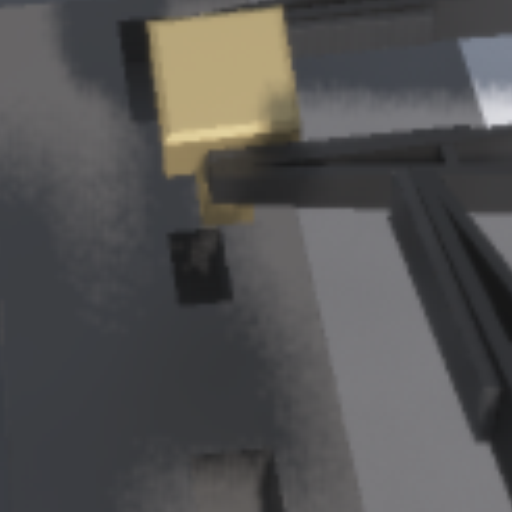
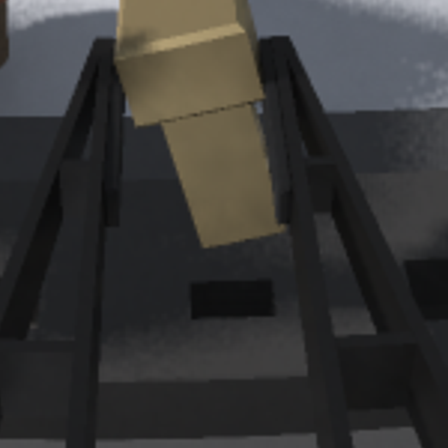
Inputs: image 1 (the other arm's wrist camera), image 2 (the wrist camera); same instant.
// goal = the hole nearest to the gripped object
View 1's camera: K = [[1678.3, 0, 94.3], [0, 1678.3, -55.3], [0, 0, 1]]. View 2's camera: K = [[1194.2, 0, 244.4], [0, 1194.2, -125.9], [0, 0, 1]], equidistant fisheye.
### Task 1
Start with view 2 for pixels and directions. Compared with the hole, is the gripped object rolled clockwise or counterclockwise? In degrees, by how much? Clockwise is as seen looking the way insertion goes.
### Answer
1° clockwise
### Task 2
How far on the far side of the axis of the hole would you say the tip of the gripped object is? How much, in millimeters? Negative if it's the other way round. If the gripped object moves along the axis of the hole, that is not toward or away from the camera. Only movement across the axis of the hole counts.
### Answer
-3.0
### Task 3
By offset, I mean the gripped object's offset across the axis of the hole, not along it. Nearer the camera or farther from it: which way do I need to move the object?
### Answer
Farther from it.
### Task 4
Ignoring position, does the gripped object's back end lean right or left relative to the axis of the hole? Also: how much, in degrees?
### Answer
14° left
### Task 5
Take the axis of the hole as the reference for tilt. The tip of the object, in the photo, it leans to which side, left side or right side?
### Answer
right
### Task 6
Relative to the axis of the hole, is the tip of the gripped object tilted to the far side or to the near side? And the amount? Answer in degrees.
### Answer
2° to the near side
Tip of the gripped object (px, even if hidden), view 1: [222, 186]
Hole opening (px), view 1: [199, 266]
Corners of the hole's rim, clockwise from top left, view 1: [167, 232], [220, 227], [234, 301], [178, 306]
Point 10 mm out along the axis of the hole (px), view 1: [201, 229]
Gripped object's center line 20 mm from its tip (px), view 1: [222, 132]
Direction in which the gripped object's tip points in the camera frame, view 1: [0.06, 0.50, 0.86]
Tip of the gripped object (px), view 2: [244, 228]
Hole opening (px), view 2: [232, 299]
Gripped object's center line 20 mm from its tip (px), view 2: [212, 123]
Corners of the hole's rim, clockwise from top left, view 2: [189, 281], [272, 279], [276, 316], [191, 318]
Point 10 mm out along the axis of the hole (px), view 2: [233, 255]
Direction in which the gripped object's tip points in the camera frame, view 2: [0.23, 0.90, 0.37]
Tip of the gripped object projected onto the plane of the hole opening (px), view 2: [241, 312]
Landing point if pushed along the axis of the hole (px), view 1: [218, 257]
